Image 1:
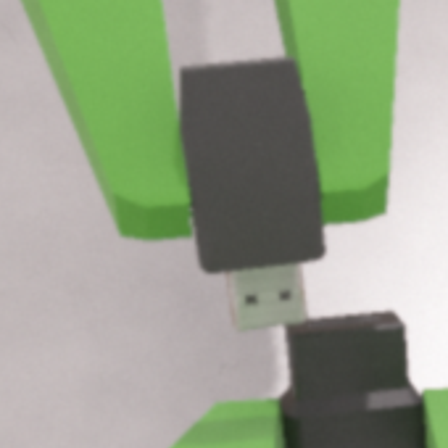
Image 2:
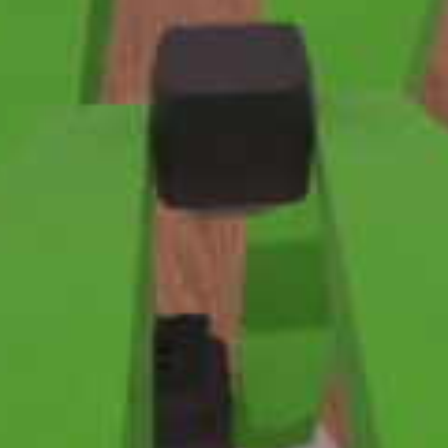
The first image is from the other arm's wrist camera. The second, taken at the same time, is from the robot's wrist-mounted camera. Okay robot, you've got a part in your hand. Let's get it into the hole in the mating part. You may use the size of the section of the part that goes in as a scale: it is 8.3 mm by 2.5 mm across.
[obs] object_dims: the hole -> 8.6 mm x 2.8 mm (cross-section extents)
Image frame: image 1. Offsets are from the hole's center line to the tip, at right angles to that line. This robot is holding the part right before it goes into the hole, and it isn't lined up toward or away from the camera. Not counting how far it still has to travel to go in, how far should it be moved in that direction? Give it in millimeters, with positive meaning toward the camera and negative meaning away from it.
-14 mm
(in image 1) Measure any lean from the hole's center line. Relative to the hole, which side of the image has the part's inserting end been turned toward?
Right
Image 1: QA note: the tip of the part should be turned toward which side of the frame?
Left
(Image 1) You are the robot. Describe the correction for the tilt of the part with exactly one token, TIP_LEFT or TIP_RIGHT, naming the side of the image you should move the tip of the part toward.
TIP_LEFT
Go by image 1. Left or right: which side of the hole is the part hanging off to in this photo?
left
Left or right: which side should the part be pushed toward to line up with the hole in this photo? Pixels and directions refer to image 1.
right
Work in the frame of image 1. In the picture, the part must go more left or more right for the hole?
More right
